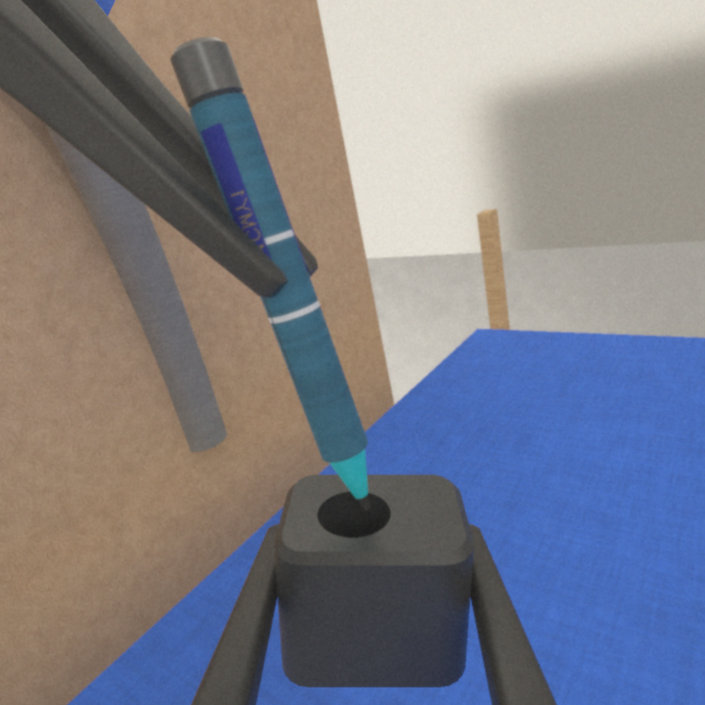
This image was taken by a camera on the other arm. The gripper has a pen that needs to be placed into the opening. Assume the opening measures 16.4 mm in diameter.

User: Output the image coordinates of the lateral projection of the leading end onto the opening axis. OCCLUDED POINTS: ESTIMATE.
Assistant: [354, 506]
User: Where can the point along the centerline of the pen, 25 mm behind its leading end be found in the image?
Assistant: [330, 408]
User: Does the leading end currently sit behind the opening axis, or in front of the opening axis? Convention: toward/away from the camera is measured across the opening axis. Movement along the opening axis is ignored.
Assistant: In front
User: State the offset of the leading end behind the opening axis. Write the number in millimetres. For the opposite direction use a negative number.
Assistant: -0.9
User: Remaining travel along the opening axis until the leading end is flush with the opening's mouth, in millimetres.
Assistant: 1.6 mm
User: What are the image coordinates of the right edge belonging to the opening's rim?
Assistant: [390, 512]
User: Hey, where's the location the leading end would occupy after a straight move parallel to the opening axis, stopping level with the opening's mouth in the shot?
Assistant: [366, 515]
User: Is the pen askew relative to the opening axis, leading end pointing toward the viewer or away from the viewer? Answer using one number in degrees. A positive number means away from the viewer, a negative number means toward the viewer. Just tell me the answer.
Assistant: -4
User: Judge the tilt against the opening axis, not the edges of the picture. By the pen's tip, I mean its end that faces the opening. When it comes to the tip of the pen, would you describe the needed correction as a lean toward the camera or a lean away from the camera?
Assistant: Away
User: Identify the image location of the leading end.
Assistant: [366, 508]
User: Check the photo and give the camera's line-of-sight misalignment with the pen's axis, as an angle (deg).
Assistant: 59°
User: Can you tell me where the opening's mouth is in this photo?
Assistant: [354, 512]
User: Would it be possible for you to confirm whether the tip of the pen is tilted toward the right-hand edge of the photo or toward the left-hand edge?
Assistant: It is tilted toward the right-hand edge.
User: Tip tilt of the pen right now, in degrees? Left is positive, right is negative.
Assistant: -18°
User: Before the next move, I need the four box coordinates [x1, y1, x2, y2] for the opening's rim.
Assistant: [317, 491, 390, 537]
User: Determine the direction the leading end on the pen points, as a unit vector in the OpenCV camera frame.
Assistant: [0.31, 0.92, 0.23]
